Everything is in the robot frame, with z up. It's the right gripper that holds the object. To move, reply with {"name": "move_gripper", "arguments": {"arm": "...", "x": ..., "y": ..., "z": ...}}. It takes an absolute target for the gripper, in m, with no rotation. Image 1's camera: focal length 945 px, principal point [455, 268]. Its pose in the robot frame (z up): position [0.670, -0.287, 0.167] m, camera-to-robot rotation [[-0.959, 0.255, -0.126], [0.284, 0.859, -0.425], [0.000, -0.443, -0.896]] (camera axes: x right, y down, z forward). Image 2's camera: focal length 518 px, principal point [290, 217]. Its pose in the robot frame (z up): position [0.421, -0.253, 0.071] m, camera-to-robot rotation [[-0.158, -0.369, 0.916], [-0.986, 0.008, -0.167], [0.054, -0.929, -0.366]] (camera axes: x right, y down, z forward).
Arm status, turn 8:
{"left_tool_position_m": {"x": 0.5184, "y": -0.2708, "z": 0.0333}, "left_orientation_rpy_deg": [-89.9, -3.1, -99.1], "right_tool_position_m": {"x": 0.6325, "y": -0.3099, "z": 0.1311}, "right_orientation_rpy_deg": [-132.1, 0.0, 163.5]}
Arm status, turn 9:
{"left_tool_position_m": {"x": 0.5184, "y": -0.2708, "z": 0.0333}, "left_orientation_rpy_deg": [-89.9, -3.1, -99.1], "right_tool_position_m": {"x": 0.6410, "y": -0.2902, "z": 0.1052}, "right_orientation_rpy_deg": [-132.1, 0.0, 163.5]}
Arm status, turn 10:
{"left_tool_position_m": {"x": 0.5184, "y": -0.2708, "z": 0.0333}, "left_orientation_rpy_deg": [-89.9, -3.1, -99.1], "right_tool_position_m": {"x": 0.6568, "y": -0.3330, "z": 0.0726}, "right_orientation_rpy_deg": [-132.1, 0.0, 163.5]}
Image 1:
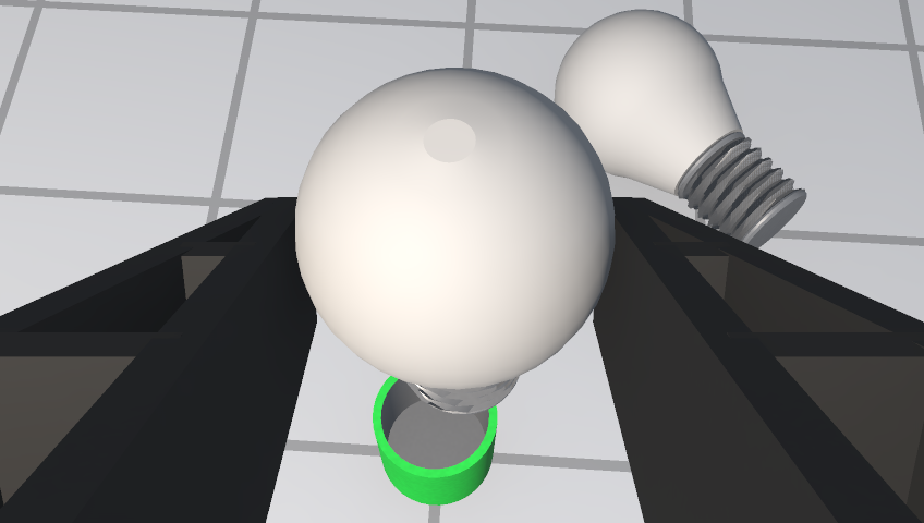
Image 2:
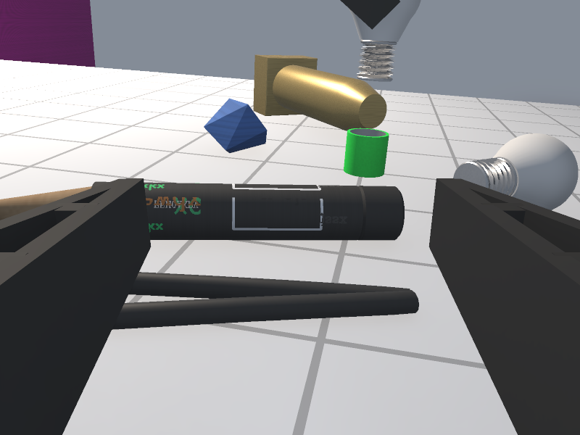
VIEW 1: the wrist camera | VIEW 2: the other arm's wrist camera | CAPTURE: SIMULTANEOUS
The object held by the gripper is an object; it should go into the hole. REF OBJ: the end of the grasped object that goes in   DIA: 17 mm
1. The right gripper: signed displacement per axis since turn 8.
{"x": 0.0243, "y": -0.0231, "z": -0.0585}

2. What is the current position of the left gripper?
{"x": 0.5184, "y": -0.2708, "z": 0.0333}

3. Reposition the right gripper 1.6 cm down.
{"name": "move_gripper", "arguments": {"arm": "right", "x": 0.6568, "y": -0.3330, "z": 0.0566}}
